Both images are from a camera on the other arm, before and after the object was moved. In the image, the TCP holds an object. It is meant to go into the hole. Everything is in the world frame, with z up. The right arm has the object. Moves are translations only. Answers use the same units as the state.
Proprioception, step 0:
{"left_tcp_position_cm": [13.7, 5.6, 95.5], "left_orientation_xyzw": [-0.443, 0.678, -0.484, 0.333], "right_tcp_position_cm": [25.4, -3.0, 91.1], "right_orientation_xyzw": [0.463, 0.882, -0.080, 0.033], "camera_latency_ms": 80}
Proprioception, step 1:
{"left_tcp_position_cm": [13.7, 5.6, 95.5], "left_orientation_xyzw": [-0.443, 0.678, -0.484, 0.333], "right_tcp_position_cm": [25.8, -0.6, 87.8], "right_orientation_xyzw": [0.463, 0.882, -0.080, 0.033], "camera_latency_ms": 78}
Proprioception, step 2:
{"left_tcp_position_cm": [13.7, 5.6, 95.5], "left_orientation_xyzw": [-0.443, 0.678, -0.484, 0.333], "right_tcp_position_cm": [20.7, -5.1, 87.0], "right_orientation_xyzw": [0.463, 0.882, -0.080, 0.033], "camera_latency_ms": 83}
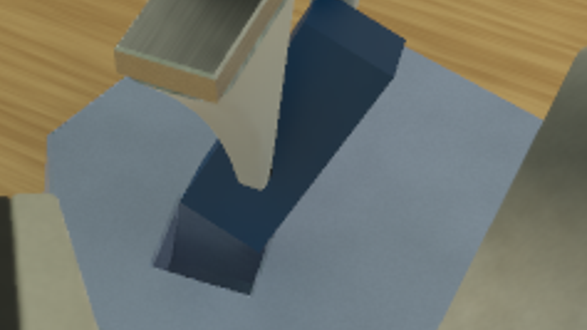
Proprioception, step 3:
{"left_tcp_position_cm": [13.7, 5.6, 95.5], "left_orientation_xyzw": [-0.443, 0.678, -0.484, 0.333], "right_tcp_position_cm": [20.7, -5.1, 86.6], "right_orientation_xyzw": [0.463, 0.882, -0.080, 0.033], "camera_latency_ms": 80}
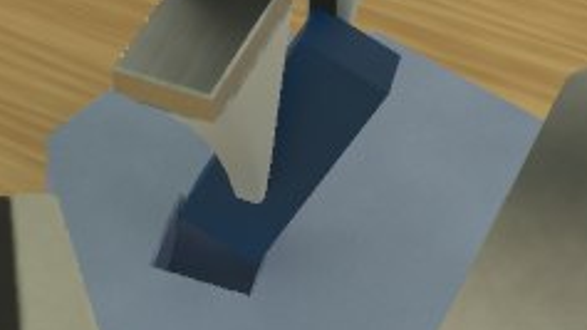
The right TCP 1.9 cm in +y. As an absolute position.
[20.7, -3.2, 86.6]
